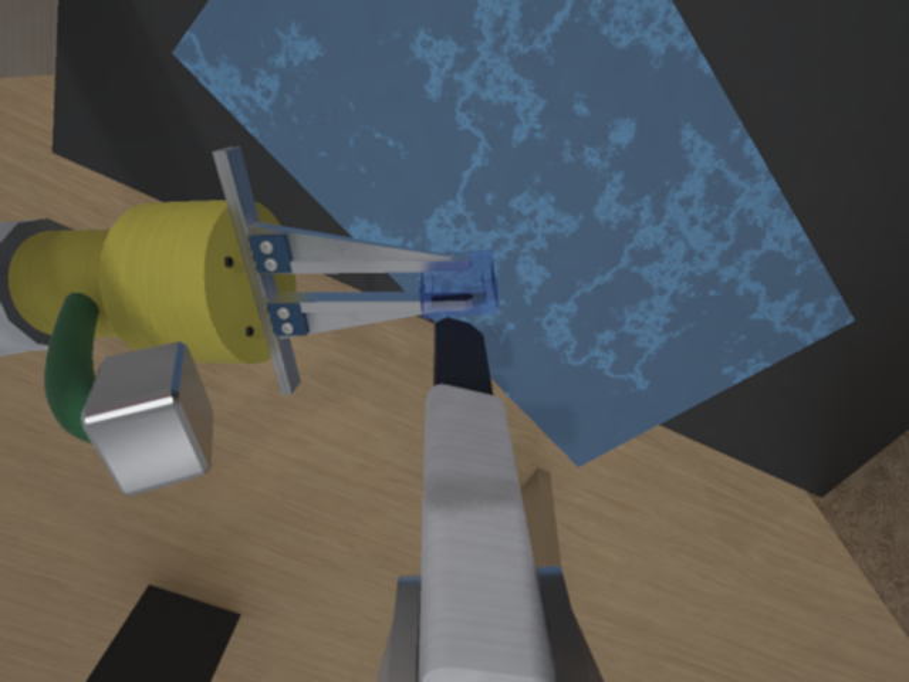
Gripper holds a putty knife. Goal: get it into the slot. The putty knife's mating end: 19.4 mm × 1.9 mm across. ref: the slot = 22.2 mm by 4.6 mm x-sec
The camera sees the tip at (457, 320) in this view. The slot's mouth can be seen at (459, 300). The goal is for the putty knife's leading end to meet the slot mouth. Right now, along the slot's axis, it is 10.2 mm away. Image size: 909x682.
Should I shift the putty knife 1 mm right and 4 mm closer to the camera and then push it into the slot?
No. Swing the putty knife's tail end 2° closer to the camera, pivoting on its tip. Roll it 21° counterclockwise, as seen from its tail end. Then make that move, and push it straight in.
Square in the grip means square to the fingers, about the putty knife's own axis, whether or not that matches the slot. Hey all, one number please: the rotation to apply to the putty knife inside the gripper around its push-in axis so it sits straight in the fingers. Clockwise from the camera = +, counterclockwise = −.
-21°
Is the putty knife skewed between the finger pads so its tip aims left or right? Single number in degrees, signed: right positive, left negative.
-1
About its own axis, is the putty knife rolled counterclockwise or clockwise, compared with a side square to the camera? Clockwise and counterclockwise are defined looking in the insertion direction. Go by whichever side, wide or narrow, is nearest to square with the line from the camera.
Clockwise
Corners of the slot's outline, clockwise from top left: (431, 297), (485, 293), (486, 303), (432, 307)
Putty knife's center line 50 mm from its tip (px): (464, 397)
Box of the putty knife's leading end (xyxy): [445, 316, 469, 324]
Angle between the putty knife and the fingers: 2°
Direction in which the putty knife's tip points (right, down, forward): [-0.03, -0.51, 0.86]
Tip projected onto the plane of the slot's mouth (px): (457, 309)
